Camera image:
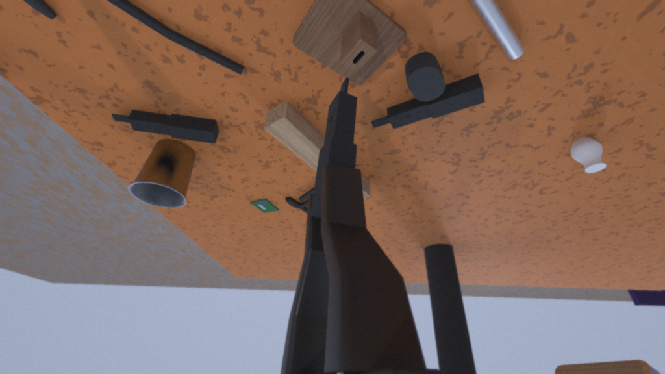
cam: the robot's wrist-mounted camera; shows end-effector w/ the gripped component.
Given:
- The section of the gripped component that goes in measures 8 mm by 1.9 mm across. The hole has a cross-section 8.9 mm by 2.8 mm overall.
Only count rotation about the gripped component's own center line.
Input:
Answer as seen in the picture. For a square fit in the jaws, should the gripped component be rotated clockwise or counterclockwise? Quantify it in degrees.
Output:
7 degrees counterclockwise
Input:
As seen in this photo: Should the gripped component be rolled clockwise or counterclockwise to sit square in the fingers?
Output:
Counterclockwise
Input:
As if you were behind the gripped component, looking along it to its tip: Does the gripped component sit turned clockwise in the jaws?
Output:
Yes
